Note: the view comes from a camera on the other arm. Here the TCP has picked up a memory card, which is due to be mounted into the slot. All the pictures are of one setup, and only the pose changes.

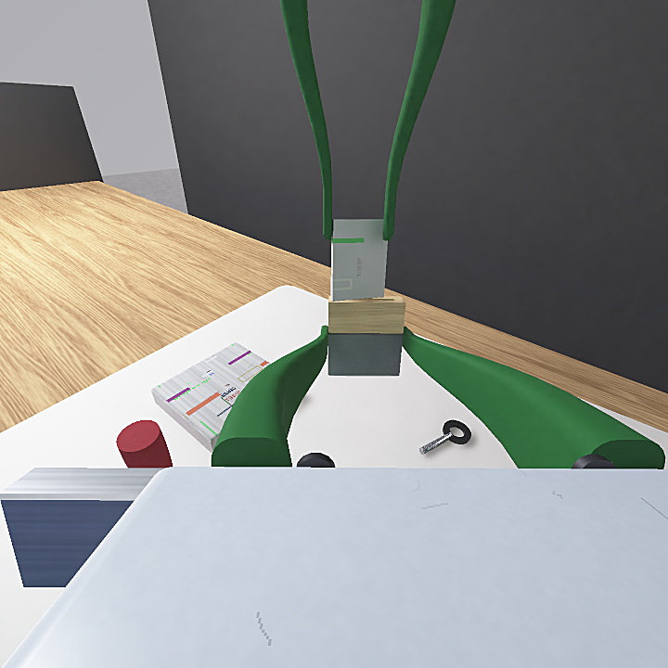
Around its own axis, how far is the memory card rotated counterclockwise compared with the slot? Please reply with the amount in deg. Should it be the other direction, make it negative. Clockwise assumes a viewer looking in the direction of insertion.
20

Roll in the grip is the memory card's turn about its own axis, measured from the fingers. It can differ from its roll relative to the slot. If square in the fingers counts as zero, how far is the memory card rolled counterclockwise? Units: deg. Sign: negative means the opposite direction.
20

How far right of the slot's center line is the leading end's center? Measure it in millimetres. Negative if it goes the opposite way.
-3

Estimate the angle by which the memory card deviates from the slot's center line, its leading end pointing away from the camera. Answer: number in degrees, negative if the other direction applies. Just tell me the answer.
0

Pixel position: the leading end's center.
[357, 298]

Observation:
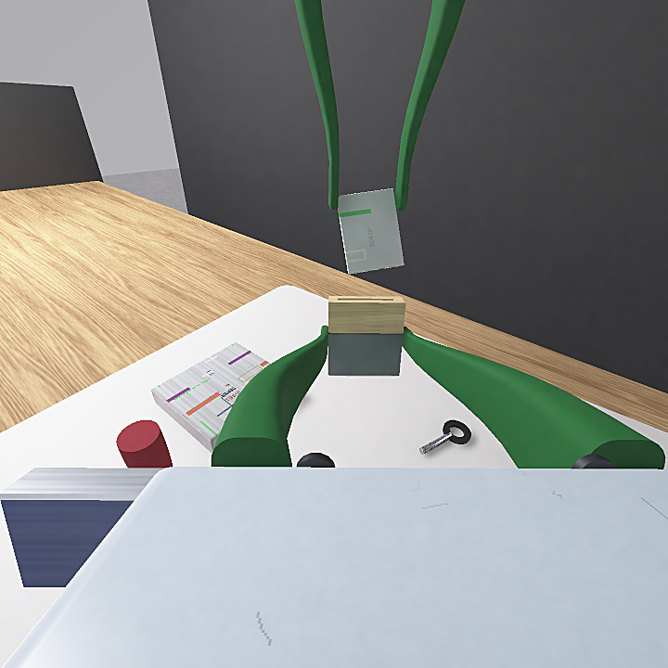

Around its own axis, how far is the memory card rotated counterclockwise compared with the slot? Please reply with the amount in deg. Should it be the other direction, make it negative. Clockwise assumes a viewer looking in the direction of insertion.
7

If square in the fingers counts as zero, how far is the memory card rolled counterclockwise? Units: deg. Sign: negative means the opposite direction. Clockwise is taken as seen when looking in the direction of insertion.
-1

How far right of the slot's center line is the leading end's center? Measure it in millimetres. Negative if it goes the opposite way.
4

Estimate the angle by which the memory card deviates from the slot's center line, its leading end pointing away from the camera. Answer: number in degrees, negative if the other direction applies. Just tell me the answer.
-14

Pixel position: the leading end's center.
[376, 269]

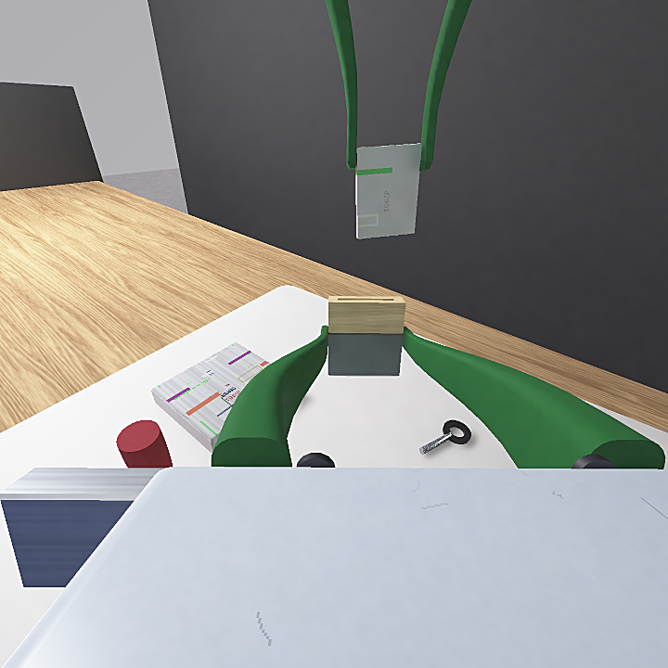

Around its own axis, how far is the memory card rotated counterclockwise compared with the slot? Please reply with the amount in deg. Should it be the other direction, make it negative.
10

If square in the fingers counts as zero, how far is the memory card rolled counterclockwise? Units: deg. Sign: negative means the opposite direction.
10

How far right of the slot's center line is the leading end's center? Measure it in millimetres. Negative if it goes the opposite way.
7

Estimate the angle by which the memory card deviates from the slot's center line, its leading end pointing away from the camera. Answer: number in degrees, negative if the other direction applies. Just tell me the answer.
13

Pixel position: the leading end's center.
[385, 235]

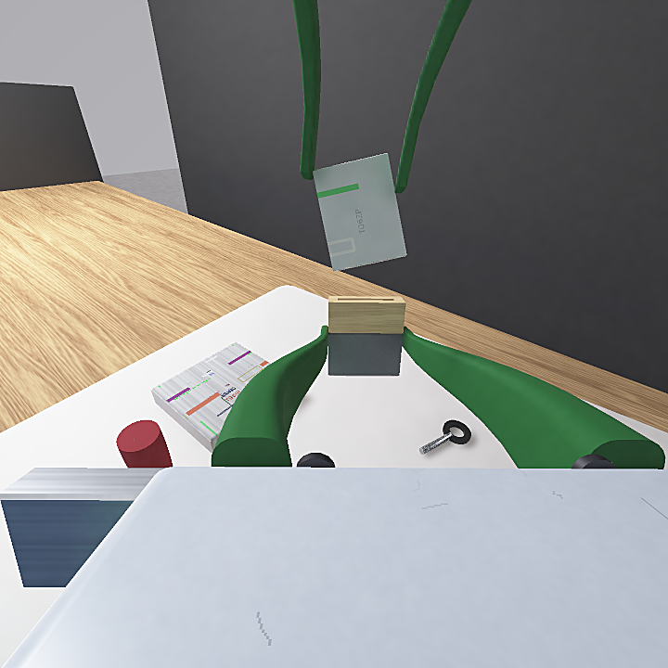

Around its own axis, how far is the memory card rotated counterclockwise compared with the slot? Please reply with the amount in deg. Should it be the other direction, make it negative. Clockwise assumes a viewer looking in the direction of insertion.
-1

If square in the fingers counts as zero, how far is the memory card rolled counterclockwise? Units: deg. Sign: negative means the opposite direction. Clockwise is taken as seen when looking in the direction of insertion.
2

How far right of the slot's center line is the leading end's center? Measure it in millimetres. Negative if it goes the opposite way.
1

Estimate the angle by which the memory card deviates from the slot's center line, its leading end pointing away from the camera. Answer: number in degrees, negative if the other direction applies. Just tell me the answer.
-15

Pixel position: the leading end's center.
[369, 263]

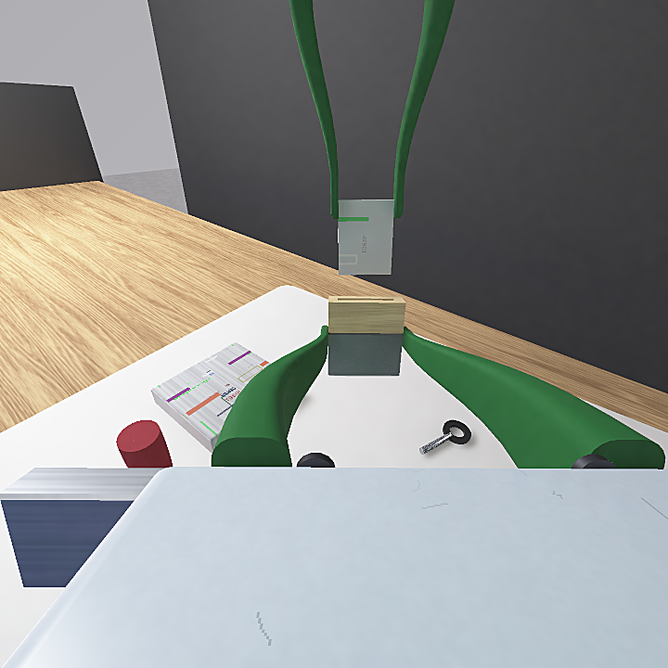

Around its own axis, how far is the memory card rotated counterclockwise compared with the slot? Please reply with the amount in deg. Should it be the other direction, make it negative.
0

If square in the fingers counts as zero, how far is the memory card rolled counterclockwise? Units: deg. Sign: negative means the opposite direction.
0

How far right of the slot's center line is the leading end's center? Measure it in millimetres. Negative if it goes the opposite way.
-1

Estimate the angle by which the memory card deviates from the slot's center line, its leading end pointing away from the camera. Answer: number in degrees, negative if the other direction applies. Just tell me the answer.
-1

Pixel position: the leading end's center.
[364, 274]

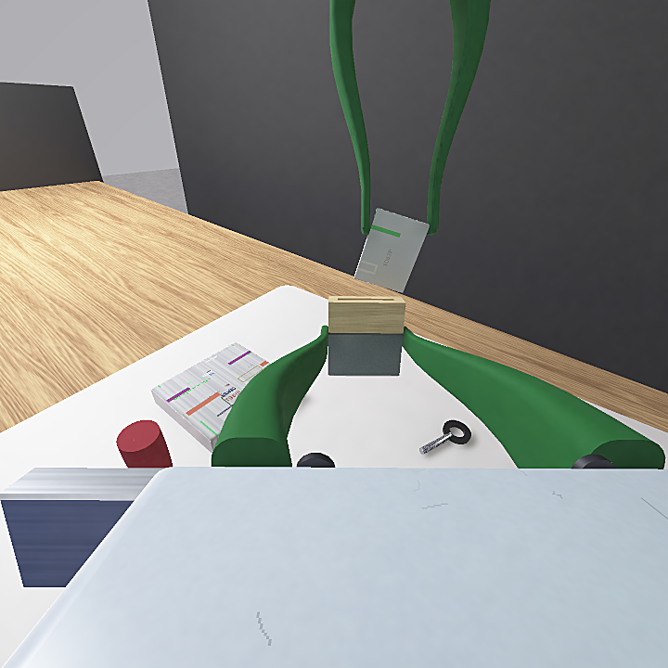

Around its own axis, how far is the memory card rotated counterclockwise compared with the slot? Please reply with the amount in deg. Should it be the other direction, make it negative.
0

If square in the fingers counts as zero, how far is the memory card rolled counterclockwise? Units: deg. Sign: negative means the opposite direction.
-1

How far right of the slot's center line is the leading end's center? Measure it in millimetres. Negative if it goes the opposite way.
5

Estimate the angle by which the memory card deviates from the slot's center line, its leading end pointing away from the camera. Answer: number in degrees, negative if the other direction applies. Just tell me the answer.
3

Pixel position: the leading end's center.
[378, 285]

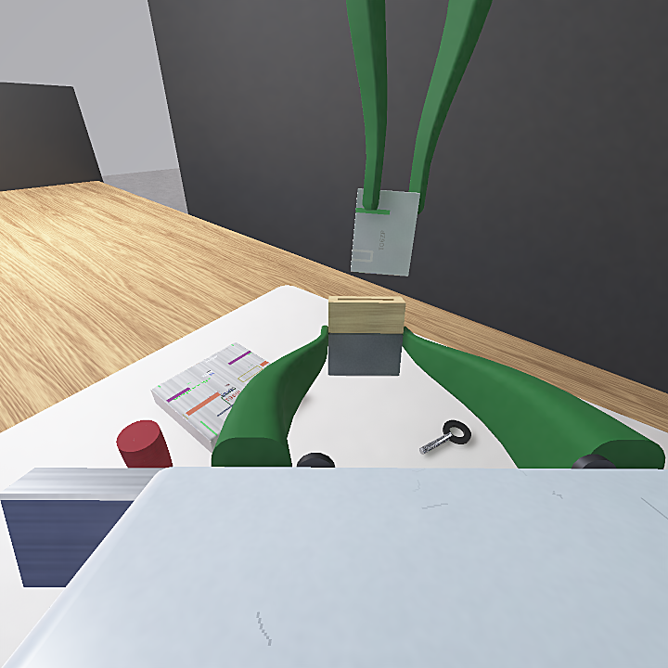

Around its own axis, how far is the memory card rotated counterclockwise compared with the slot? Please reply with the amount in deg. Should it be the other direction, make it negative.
-3

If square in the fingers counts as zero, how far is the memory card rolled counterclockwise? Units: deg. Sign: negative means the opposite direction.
-27

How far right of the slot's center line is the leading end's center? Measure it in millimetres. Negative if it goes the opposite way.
5

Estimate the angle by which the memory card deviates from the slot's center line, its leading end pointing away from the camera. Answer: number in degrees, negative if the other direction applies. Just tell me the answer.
-2

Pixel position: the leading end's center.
[379, 273]

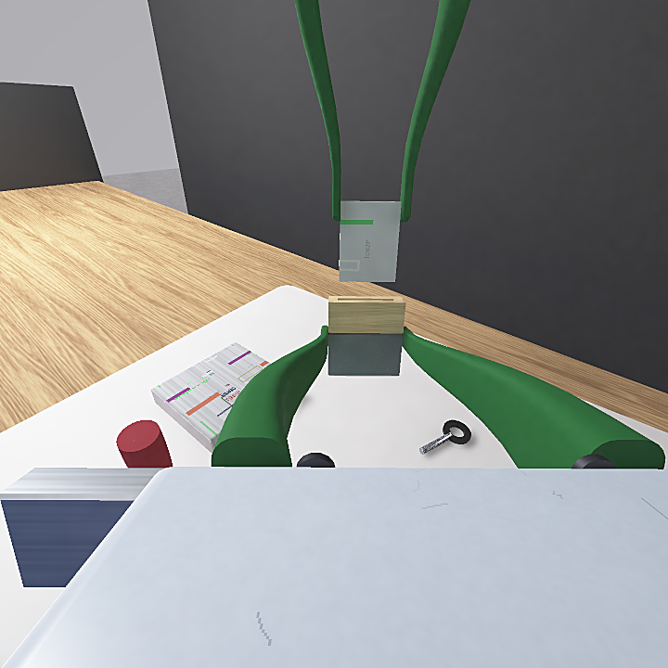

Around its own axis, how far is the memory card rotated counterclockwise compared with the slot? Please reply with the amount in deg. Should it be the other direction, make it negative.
0

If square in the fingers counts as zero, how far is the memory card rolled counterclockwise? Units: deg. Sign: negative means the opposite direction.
0

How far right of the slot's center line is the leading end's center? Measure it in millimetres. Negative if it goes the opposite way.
0

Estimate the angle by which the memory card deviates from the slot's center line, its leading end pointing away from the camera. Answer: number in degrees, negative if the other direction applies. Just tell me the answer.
0

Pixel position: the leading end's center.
[366, 281]
